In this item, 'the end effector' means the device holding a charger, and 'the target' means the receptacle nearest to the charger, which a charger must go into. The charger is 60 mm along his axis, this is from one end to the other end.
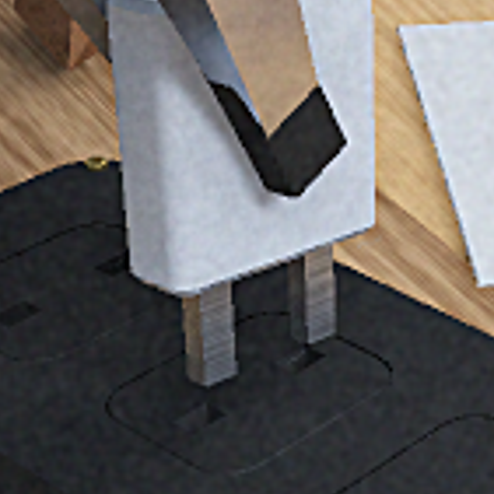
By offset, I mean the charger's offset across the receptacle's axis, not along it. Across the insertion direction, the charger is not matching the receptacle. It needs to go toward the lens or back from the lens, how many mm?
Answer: Toward the lens, 2.2 mm.

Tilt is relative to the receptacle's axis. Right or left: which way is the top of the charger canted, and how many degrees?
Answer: Right, 2 degrees

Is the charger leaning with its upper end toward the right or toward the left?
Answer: Its upper end is leaning toward the right.

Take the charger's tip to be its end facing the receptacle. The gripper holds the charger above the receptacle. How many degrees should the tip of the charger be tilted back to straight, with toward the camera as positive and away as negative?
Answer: -9°

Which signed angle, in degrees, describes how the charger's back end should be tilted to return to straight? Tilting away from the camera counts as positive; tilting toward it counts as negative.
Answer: -9°

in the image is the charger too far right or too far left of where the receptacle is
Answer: too far right
